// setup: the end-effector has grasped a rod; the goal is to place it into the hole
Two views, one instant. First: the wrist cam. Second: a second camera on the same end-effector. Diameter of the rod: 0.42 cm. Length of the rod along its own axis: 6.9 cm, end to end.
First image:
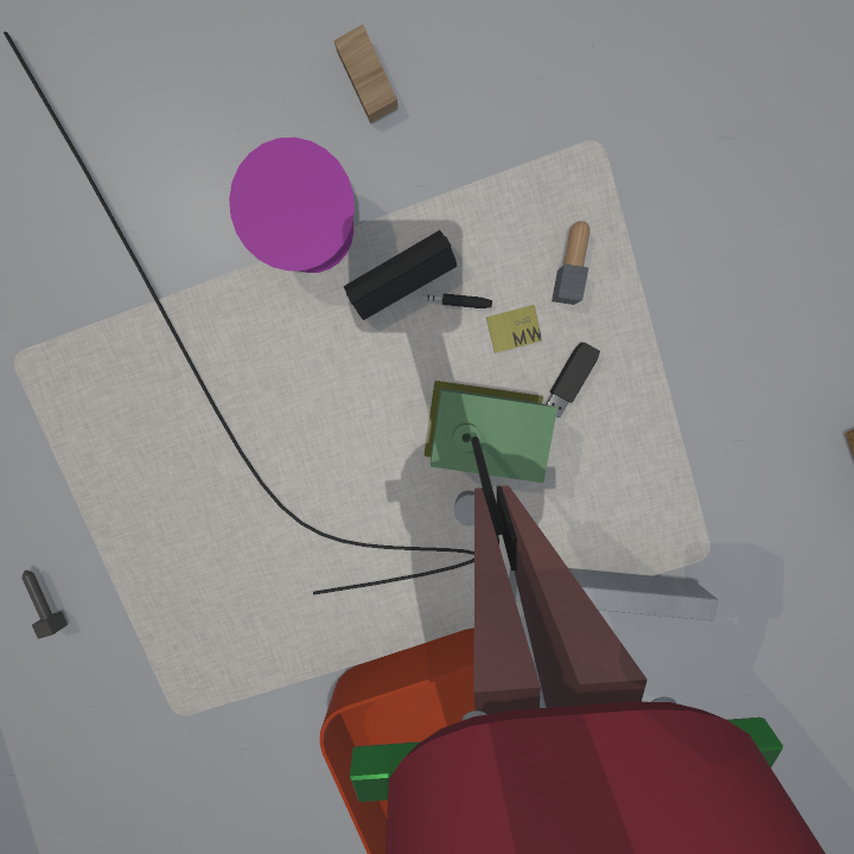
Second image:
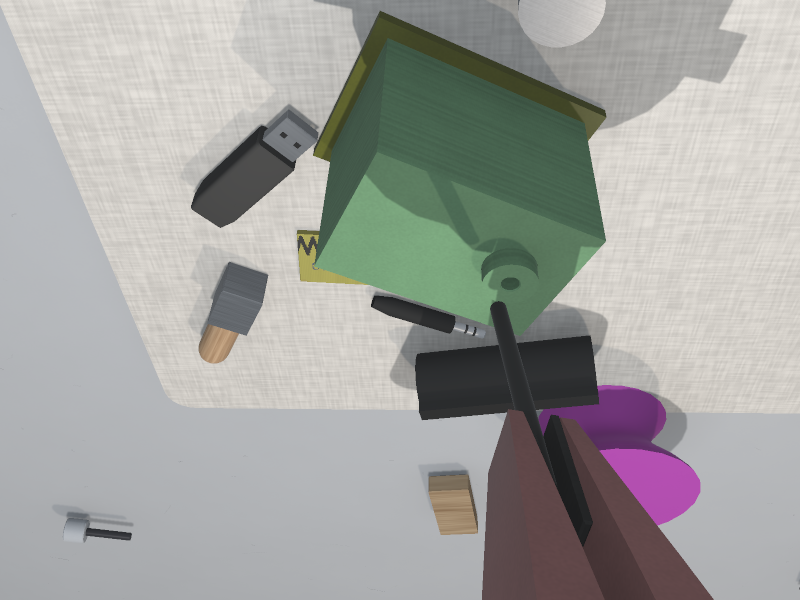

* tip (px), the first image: [475, 440]
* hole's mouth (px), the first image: [466, 438]
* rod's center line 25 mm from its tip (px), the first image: [481, 466]
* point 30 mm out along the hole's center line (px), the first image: [471, 447]
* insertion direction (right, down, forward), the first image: [0.02, -0.13, 0.99]
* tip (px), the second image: [498, 308]
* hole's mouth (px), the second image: [510, 284]
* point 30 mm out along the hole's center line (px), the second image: [516, 376]
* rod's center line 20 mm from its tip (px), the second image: [509, 349]
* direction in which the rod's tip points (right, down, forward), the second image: [-0.02, -0.47, 0.88]
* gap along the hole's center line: 9.2 mm
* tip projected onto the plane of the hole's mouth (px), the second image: [496, 282]
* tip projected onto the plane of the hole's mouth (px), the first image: [473, 437]

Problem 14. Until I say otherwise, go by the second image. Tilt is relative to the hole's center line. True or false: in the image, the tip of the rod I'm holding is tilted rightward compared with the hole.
False

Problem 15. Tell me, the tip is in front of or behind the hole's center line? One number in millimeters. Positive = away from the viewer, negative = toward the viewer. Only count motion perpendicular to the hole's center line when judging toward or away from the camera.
-1.1

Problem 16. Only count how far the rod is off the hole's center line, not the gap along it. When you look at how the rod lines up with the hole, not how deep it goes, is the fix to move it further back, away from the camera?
Yes

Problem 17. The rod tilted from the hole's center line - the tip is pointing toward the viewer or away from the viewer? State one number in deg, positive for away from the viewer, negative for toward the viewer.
+20

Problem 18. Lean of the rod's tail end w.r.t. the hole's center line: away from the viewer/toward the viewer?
toward

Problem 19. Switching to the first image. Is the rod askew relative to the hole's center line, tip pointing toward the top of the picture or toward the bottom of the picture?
up
